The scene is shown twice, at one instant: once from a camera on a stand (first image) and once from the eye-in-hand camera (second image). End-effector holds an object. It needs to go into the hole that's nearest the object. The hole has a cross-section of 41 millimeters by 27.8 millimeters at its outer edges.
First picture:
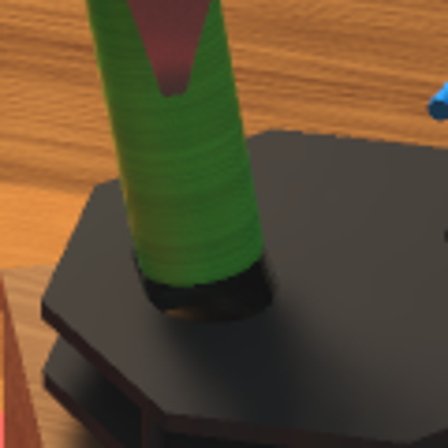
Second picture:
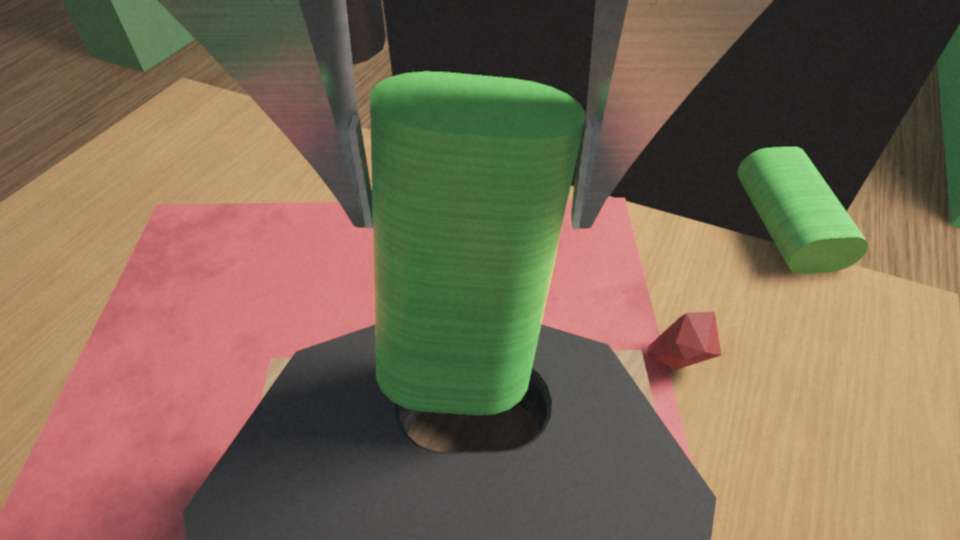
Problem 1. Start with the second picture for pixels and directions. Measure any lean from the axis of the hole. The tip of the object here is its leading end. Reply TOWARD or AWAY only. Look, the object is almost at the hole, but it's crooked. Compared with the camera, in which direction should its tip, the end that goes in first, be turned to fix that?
AWAY
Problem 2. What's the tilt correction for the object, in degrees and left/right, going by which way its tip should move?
6° right
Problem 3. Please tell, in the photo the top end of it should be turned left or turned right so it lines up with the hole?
left
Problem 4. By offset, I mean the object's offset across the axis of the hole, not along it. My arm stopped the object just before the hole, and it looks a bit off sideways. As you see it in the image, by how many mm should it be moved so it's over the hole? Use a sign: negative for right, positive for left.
-5.0 mm
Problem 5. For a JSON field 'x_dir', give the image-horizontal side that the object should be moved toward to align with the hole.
right
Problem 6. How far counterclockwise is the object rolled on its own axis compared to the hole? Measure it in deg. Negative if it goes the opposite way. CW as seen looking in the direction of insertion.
-2
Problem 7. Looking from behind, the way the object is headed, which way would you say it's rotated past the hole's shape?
Clockwise.
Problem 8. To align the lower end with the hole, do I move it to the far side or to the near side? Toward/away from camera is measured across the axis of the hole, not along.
near side
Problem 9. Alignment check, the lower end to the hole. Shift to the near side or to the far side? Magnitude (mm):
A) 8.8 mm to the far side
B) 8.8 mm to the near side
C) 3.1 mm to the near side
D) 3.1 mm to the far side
C
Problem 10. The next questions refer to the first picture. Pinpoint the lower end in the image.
(197, 240)
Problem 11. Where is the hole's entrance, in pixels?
(205, 269)
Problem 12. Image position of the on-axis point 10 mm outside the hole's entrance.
(206, 230)
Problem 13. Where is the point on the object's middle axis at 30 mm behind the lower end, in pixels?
(173, 115)
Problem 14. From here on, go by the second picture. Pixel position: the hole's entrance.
(473, 402)
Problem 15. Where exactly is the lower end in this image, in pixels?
(452, 371)
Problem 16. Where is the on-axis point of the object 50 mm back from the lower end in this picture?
(468, 212)
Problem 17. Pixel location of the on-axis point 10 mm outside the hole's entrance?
(472, 383)
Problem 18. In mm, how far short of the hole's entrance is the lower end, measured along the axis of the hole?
11.1 mm
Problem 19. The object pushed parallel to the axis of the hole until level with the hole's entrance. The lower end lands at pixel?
(454, 393)
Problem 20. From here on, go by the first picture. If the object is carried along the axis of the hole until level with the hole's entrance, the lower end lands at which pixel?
(196, 283)
